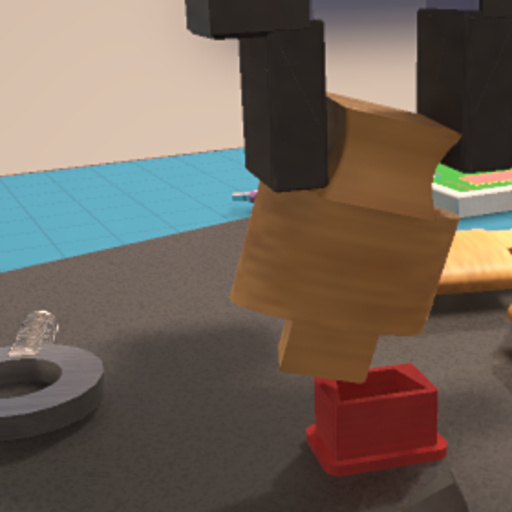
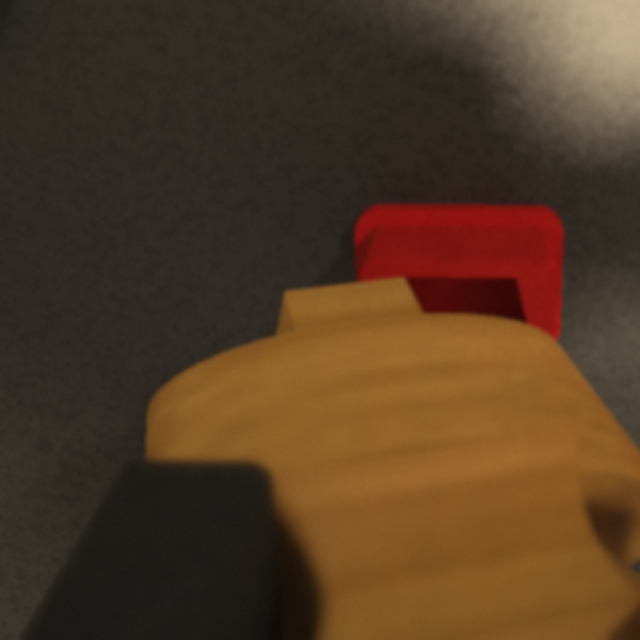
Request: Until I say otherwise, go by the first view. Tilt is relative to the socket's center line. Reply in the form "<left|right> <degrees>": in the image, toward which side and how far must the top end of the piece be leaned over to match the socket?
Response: left 17
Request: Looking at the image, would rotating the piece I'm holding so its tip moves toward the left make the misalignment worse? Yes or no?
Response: Yes
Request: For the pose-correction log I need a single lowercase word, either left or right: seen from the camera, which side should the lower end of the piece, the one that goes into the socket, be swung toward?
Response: right
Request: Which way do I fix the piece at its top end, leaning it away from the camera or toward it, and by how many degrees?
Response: Toward the camera, 2°
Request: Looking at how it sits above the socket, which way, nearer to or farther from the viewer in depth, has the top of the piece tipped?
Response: Away from the viewer
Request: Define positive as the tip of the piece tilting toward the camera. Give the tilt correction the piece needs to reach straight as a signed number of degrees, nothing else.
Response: -2
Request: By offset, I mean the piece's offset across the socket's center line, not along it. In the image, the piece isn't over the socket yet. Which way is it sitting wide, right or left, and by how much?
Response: Left, 12.2 mm
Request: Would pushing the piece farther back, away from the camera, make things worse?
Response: No
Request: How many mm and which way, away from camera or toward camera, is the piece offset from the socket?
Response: 2.0 mm toward the camera.
